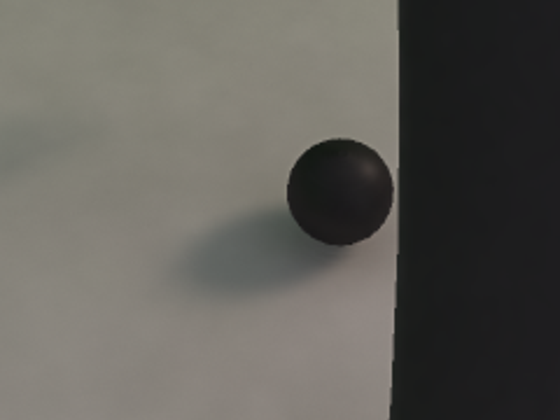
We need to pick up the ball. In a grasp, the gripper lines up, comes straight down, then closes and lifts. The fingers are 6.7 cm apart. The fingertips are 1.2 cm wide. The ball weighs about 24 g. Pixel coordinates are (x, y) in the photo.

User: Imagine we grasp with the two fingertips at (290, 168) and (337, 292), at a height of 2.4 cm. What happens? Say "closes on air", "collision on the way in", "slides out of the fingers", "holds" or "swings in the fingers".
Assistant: collision on the way in
